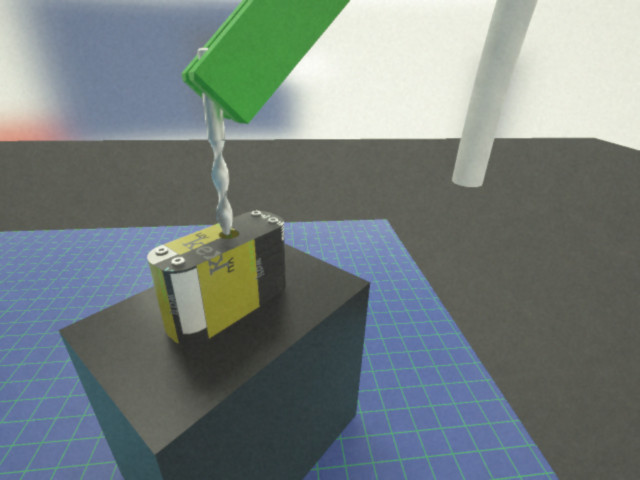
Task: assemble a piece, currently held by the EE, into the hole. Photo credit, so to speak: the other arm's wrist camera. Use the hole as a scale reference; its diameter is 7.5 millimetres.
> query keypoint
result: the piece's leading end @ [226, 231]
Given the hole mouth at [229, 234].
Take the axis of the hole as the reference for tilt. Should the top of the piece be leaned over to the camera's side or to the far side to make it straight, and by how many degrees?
To the camera's side, 5 degrees.
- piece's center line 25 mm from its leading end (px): [219, 163]
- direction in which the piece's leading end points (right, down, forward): [-0.01, 0.92, 0.40]
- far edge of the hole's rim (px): [228, 229]
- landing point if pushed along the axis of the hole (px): [226, 233]
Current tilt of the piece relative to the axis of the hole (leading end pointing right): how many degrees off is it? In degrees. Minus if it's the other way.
-1
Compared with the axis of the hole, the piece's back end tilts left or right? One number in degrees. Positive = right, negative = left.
1
